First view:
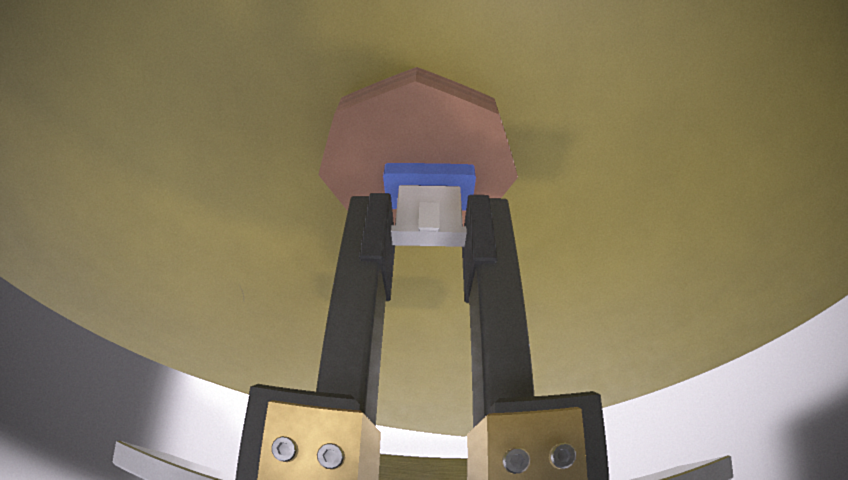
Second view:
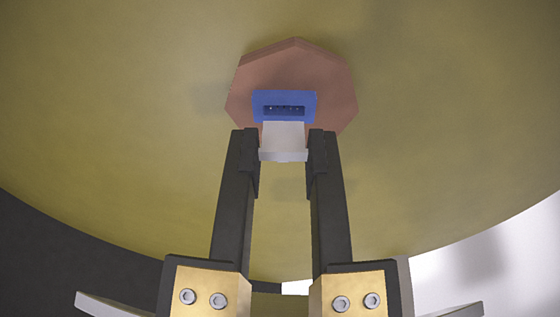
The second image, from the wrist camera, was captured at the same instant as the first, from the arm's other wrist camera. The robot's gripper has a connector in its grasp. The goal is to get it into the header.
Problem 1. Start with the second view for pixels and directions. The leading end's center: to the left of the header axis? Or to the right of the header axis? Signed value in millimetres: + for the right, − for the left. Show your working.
Leading end at (283, 124), header at (284, 110)
Gap along the axis ≈ 4.5 mm
Pushed straight in, it lands at (283, 118)
Its miss has a component of 0.2 px to the left
Scale that way ≈ 2.21 px/mm
Offset = 0.2 / 2.21 = 0.1 mm
=> -0.1
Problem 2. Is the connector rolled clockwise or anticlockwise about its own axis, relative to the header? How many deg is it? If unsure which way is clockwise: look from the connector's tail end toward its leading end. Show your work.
Across its leading end, its midline runs from (263, 124) to (303, 125)
Matched to the header, that would run from (263, 124) to (303, 125)
So it's rolled about 0°
=> 0 deg
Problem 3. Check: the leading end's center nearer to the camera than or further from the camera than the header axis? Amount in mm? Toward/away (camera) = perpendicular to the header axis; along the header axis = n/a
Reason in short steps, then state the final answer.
The second view: leading end at (283, 124), header at (284, 110)
The first view: leading end at (429, 191), header at (429, 192)
Let g be the gap along the axis, d the offset away from the second view's camera, and s the offset to the right in the second view
s ≈ -0.1 mm
In the second view it looks 6.4 mm out along the axis: 0.66 g + 0.75 d = 6.4
In the first view it looks -0.2 mm out along the axis: 0.69 g - 0.72 d = -0.2
Solving: g = 4.5 mm, d = 4.6 mm
=> further, 4.6 mm
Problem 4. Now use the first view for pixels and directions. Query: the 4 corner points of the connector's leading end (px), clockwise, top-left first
(398, 184), (460, 185), (459, 199), (399, 198)
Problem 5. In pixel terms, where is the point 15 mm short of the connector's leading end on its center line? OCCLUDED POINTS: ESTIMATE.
(428, 230)
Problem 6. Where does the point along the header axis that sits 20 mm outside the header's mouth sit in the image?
(428, 242)
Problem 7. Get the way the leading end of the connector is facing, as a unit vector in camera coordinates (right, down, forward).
[0.03, -0.79, 0.61]
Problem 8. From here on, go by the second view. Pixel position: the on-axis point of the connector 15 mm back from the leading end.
(283, 151)
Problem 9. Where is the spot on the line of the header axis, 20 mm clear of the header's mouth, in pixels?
(283, 144)
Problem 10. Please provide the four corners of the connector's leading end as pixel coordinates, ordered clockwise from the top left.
(263, 120), (304, 120), (303, 129), (263, 128)
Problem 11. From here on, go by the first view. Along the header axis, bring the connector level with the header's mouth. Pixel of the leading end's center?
(429, 181)
